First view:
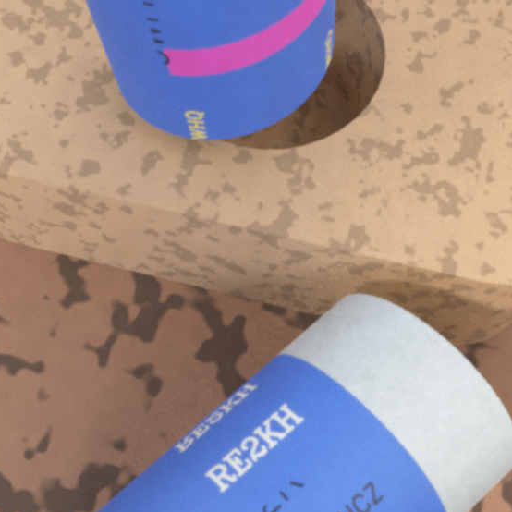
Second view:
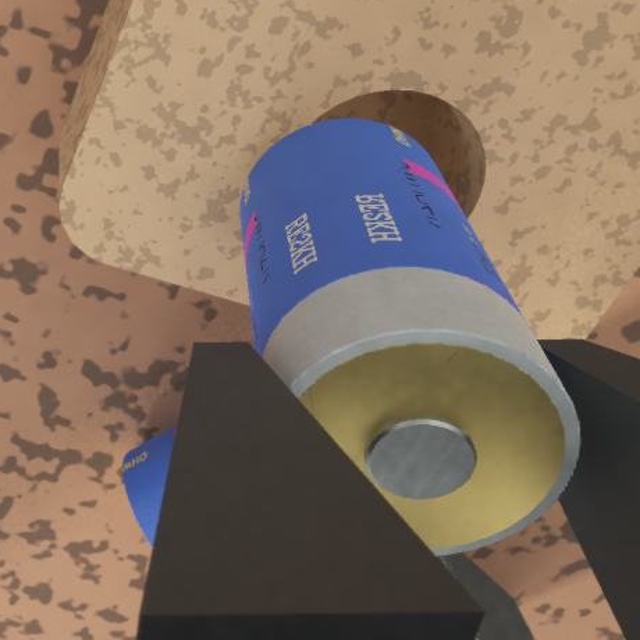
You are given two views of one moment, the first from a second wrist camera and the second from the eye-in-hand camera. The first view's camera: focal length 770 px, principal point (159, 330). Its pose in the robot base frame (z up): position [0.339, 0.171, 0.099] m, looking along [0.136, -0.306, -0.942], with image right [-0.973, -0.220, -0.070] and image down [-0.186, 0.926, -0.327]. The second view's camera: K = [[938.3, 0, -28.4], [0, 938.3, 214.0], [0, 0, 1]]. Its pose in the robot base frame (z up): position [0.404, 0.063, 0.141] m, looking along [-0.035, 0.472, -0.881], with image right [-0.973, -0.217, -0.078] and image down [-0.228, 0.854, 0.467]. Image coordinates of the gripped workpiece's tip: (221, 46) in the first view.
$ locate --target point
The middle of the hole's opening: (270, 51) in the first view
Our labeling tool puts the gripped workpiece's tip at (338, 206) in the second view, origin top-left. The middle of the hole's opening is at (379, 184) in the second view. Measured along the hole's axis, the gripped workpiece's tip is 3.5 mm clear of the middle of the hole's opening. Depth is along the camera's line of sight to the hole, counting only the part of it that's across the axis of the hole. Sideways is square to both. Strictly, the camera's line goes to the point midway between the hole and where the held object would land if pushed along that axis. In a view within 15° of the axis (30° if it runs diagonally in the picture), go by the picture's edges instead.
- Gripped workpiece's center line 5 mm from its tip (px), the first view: (216, 16)
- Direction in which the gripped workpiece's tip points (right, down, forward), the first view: [0.19, 0.33, 0.92]
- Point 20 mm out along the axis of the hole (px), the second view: (430, 258)
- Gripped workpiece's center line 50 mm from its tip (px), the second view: (418, 452)
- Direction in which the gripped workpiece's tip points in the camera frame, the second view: [0.20, -0.45, 0.87]
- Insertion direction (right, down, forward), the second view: [0.08, -0.47, 0.88]
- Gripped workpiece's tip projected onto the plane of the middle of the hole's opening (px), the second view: (332, 195)
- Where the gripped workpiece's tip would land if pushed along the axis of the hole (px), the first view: (221, 66)
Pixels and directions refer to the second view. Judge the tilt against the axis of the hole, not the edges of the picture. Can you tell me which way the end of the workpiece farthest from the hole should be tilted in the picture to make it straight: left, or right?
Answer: Right
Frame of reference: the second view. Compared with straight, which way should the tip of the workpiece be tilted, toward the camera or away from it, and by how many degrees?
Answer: Toward the camera, 5°
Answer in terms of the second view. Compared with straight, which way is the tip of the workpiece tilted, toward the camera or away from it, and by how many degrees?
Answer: Away from the camera, 5°
